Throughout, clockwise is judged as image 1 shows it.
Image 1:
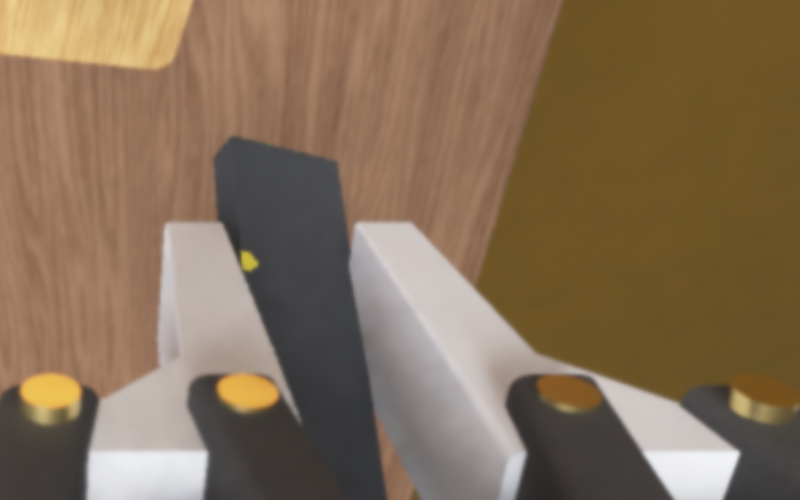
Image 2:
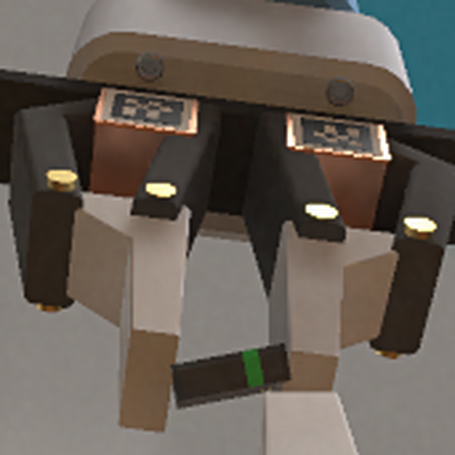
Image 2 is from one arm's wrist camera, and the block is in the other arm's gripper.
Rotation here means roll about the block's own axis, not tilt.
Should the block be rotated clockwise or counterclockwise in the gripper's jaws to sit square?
counterclockwise
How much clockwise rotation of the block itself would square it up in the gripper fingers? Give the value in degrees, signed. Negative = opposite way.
-19
